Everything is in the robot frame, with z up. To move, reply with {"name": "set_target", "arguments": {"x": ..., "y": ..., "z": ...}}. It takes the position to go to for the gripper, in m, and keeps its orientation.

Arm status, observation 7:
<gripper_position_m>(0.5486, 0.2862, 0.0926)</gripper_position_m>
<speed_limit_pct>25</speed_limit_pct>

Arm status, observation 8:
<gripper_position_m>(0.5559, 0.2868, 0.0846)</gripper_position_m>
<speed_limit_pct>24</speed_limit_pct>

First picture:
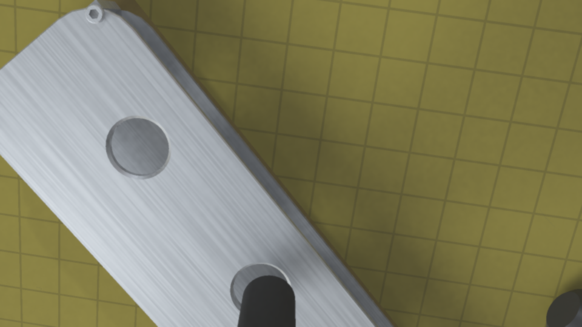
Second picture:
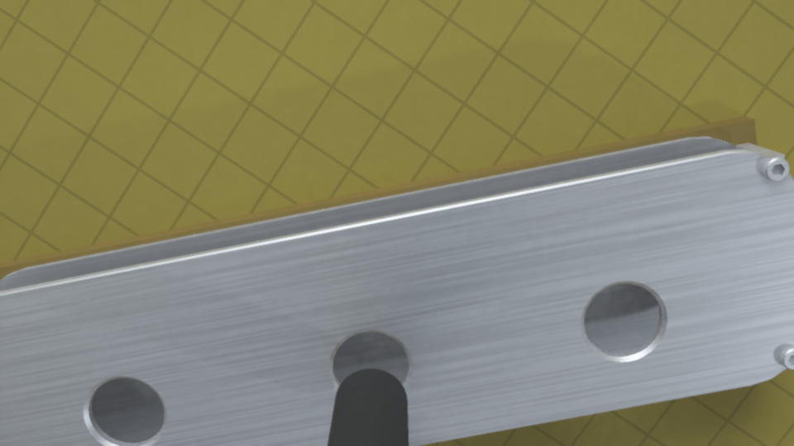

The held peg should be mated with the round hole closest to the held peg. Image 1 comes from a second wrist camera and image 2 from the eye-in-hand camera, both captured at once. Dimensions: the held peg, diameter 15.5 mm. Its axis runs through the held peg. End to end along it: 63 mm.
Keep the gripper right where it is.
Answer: {"name": "set_target", "arguments": {"x": 0.5559, "y": 0.2868, "z": 0.0846}}

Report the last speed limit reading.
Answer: 24%
